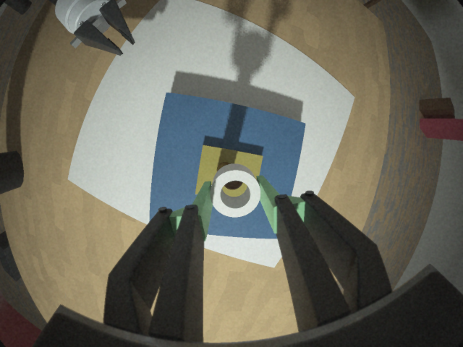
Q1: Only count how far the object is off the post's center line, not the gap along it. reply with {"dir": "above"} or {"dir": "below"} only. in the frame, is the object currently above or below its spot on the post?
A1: {"dir": "below"}

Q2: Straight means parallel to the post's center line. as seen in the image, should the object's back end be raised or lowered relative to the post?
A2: it should be raised.

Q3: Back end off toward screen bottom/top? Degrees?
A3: Toward screen bottom, 5.2°

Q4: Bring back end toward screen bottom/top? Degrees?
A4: Toward screen top, 5.2°

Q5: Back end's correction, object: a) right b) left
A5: a

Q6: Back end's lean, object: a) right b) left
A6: b
